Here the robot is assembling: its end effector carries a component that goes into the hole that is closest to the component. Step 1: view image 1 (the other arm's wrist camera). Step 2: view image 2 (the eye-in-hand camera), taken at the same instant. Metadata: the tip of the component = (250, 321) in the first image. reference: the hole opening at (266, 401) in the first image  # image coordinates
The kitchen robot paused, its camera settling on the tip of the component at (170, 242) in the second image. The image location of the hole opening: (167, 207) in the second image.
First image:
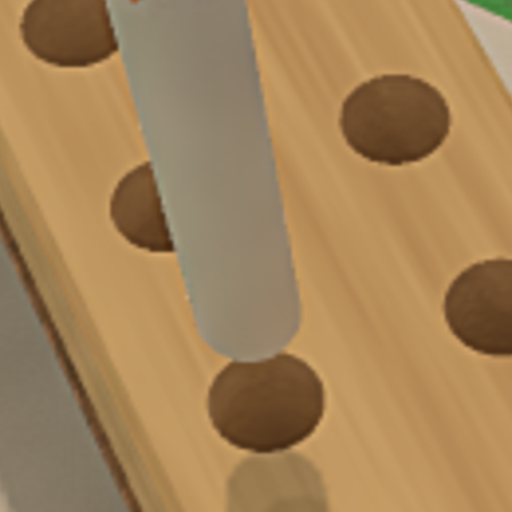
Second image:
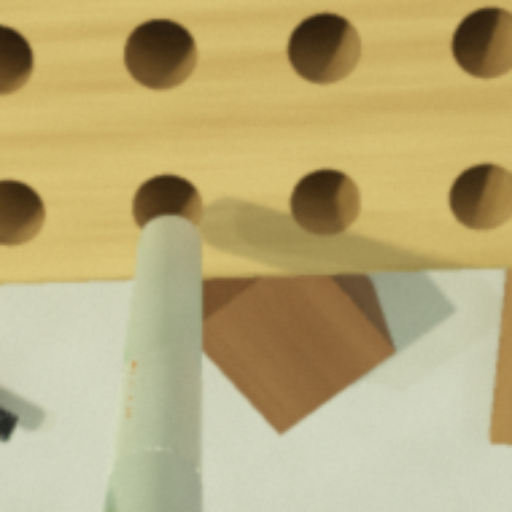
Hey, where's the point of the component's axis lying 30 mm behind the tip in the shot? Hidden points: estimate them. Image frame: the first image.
(194, 78)

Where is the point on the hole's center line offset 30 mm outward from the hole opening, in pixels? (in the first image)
(220, 197)

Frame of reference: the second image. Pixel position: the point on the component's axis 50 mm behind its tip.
(158, 426)

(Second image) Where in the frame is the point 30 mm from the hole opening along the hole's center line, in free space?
(162, 288)

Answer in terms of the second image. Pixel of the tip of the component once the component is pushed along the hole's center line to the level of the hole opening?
(172, 207)

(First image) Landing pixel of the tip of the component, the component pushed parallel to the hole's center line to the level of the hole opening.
(269, 407)

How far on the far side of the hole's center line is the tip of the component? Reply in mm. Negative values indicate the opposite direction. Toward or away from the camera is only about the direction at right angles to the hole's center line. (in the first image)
-1

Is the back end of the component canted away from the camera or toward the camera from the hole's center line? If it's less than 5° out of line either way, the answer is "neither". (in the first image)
neither
